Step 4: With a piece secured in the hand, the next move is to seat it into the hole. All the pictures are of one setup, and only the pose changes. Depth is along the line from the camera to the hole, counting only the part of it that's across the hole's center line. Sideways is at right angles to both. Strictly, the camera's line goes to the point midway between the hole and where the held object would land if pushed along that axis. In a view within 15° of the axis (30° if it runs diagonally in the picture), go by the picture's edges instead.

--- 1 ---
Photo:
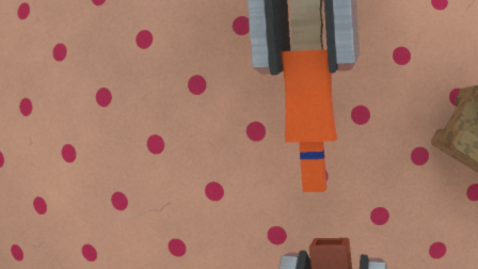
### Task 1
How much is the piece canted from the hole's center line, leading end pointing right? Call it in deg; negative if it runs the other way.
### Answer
0

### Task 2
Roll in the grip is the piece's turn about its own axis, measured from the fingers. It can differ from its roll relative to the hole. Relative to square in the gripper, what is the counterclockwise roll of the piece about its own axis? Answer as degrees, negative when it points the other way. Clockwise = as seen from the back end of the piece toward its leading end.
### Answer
0

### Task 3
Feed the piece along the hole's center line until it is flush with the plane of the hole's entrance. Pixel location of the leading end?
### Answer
(319, 238)

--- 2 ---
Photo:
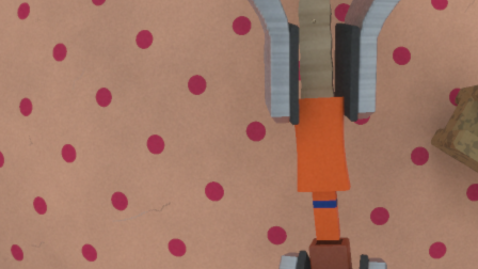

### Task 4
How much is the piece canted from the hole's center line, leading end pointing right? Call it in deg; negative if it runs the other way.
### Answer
0

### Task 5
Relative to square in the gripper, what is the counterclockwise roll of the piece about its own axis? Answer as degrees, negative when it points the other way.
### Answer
-20

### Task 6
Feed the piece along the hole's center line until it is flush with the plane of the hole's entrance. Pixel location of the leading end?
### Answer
(329, 241)

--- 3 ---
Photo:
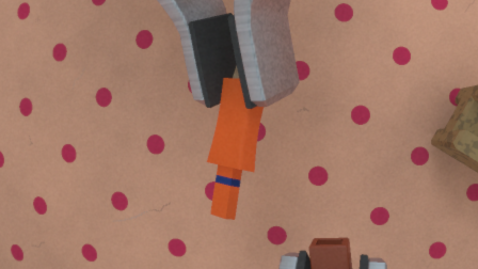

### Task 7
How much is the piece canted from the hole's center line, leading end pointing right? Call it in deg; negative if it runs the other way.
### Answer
-14

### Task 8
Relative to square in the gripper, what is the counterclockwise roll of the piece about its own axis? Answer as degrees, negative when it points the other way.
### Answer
-1

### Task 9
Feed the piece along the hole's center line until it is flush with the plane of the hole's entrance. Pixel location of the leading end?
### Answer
(226, 244)
